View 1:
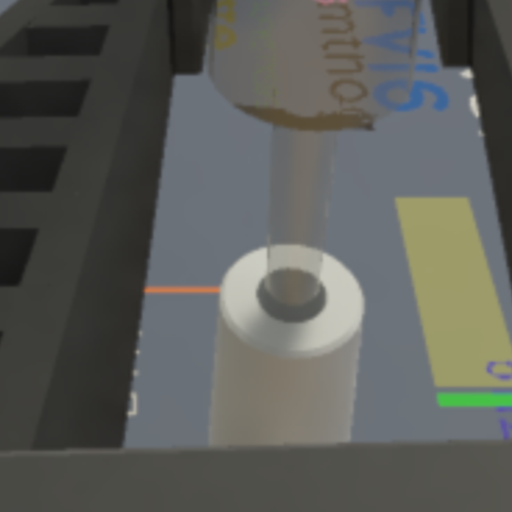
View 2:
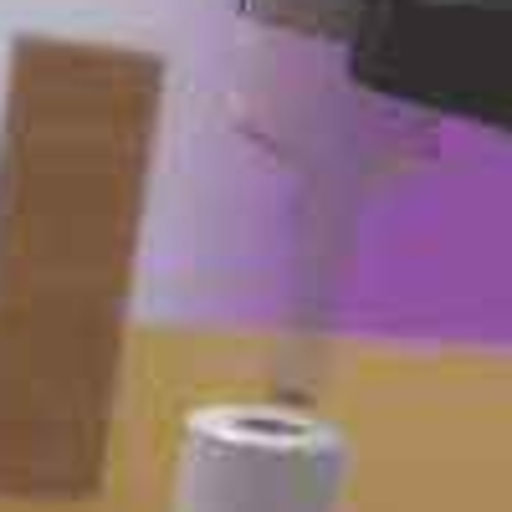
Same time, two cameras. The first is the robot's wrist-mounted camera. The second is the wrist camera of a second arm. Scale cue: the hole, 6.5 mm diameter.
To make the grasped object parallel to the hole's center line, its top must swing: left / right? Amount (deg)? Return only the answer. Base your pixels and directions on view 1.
0.4° right

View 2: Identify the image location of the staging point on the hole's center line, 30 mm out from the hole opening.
(327, 66)

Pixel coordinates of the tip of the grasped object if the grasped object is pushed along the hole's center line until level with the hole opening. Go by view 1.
(290, 308)

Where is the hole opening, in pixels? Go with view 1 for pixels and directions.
(291, 294)

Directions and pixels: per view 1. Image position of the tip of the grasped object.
(292, 284)

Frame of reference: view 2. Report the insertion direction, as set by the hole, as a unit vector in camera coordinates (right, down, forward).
[-0.16, 0.98, 0.13]

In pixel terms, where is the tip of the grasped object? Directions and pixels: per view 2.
(291, 398)

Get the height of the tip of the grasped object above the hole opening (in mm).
3

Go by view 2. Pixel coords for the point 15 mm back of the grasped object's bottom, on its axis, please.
(321, 220)

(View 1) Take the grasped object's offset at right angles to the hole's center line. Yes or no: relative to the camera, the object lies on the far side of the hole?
No

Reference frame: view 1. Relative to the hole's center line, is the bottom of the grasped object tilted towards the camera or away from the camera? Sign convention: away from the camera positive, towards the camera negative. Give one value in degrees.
0.0

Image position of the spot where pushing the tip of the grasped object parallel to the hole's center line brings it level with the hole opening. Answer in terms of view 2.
(286, 427)

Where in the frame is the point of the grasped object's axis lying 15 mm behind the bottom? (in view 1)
(304, 135)

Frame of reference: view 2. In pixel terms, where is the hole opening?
(268, 426)

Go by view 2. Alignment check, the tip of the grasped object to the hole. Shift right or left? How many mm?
2 mm left
